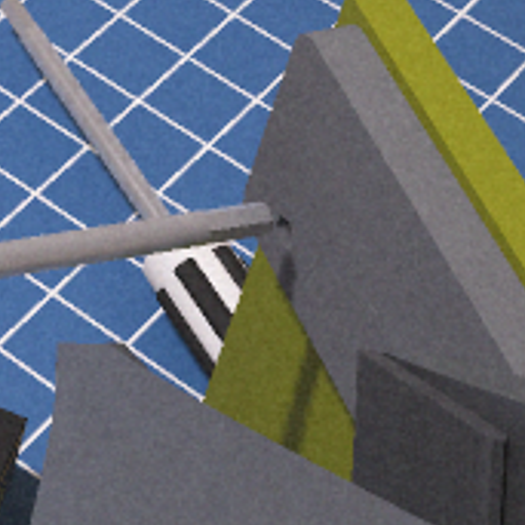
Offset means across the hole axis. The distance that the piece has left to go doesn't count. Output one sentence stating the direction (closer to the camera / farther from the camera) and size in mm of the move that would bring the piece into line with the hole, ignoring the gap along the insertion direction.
Move it 7.3 mm farther from the camera.
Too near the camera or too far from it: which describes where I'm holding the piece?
Too near the camera.
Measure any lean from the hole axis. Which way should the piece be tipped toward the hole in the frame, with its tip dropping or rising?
rising
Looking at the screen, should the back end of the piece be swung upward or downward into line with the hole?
downward
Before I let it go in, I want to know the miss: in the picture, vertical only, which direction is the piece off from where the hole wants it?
Up
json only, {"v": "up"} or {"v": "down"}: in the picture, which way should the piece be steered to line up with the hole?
{"v": "down"}
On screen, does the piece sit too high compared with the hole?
Yes
